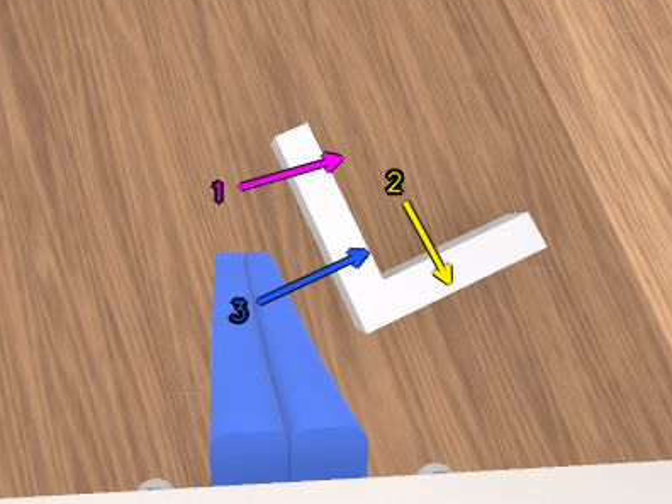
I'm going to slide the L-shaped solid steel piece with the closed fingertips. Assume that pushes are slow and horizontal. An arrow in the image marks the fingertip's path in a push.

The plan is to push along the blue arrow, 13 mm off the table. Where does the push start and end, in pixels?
From (260, 301) to (365, 253)

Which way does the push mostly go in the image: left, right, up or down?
right

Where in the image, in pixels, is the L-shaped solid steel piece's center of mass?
(386, 241)

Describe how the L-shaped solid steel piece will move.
It slides along with almost no turn.
